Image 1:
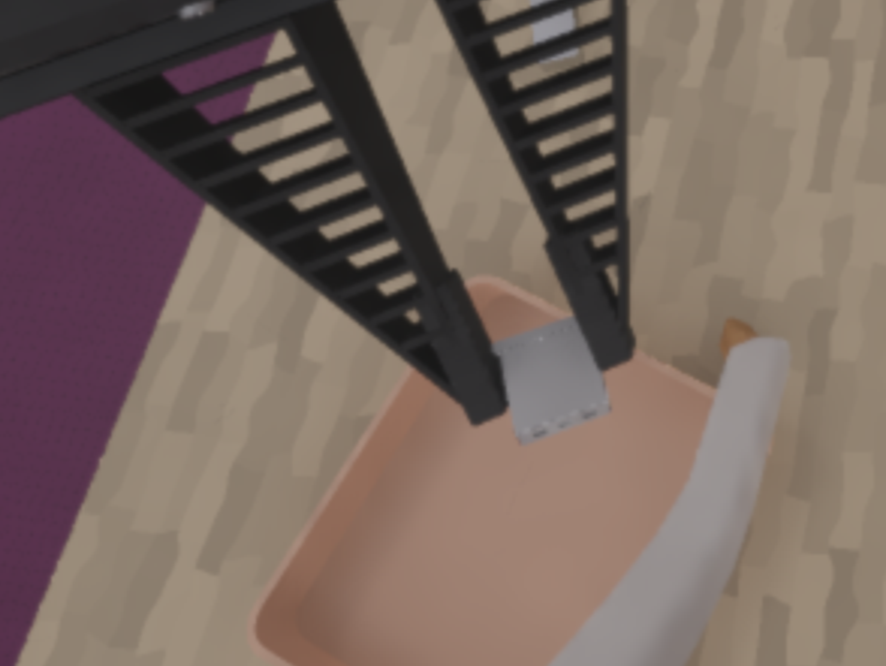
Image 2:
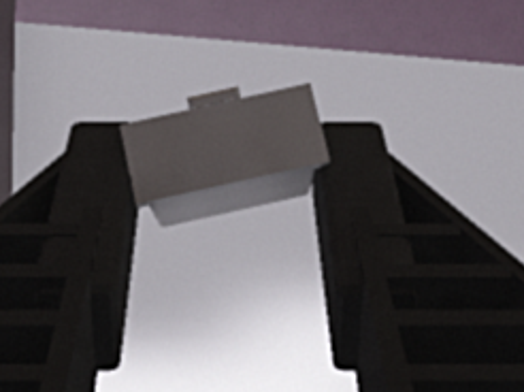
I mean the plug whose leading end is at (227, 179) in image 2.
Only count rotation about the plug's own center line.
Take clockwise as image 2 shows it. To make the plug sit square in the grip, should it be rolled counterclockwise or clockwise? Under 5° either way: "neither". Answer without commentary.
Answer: Clockwise

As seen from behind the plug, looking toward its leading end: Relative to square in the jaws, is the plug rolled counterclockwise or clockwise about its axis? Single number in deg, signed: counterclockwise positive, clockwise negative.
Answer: 13

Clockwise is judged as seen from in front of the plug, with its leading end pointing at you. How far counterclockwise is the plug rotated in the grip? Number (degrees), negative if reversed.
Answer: -13
